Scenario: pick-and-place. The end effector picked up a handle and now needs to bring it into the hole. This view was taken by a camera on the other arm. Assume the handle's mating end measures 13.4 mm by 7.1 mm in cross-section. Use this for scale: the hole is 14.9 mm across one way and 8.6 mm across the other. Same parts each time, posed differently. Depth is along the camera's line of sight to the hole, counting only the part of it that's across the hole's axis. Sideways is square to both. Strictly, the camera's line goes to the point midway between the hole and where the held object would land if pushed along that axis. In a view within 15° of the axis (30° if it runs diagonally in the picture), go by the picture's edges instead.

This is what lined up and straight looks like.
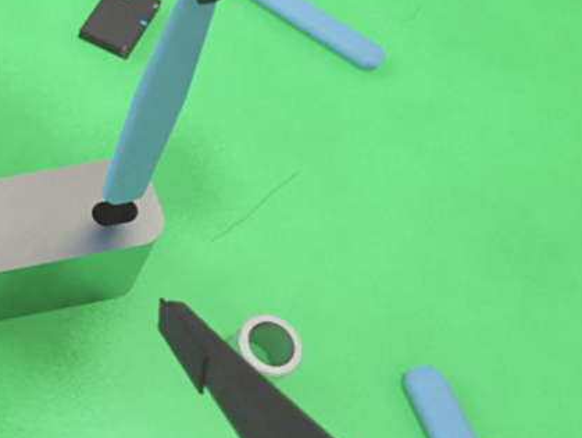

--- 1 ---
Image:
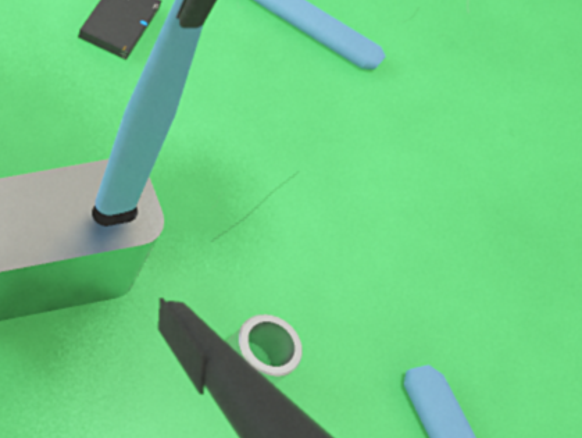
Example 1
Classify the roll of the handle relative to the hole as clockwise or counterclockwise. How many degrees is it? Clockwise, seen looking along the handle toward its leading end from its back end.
0.0°

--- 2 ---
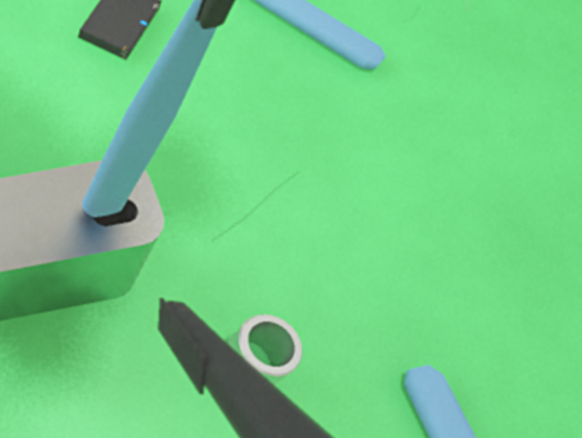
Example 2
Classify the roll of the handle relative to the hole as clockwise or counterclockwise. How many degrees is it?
Counterclockwise, 0.1°

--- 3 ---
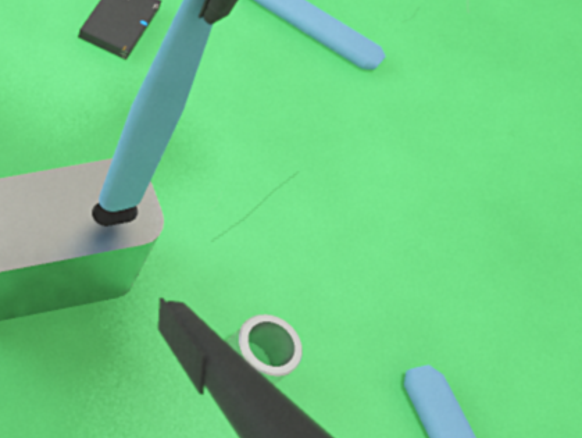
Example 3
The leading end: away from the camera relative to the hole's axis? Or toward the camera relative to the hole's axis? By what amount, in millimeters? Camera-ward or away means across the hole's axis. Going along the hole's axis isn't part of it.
Toward, 1.7 mm
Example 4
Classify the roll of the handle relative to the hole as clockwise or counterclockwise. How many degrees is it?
Counterclockwise, 2.2°

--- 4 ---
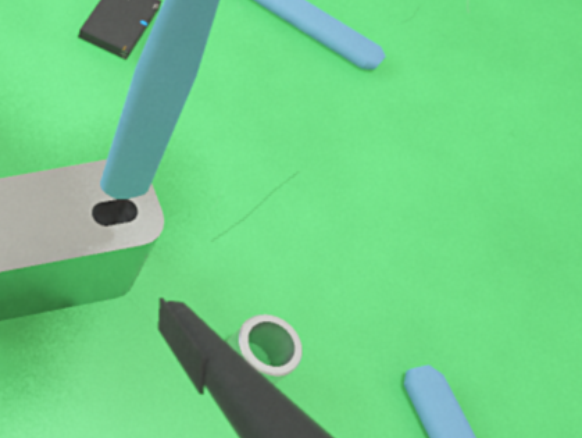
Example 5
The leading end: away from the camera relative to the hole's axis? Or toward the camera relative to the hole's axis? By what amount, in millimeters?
Toward, 10.5 mm
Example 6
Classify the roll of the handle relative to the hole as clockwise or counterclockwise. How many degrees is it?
Clockwise, 10.7°

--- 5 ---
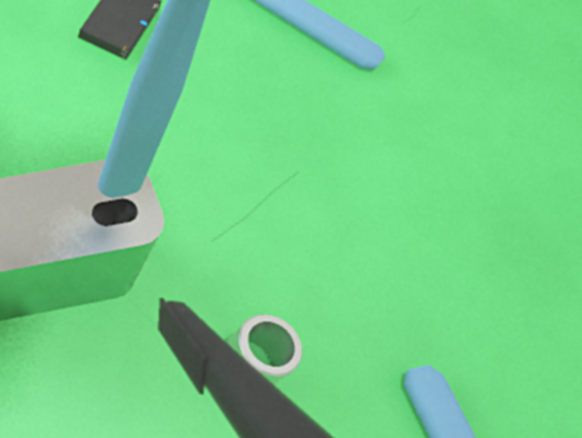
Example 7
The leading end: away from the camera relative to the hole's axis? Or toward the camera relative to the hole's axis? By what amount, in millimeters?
Away, 0.2 mm
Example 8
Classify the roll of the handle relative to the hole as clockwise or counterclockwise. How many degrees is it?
Clockwise, 1.6°

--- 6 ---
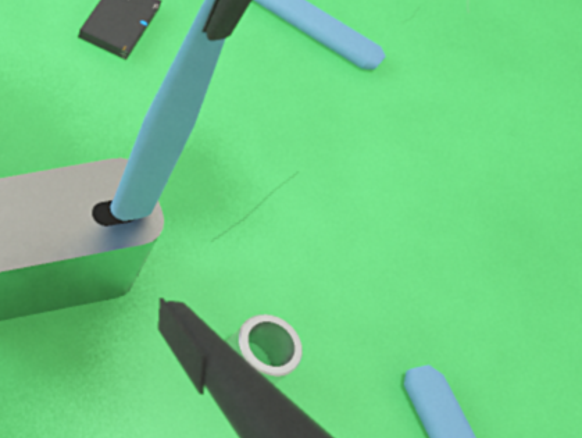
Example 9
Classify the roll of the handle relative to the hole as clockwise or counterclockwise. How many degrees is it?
Clockwise, 4.0°

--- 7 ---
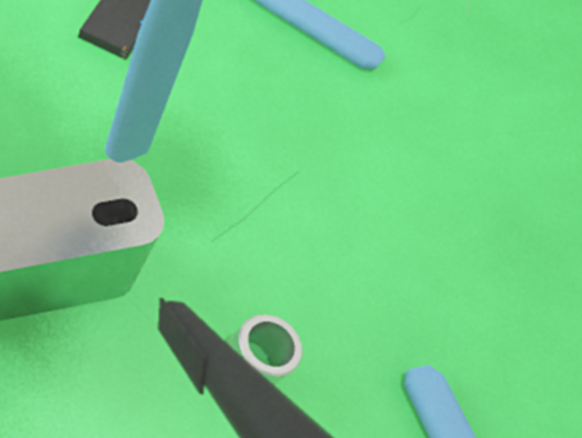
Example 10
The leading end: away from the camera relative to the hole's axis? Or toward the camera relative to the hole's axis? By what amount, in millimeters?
Away, 4.2 mm
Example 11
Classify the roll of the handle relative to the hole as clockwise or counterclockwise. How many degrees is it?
Counterclockwise, 6.6°
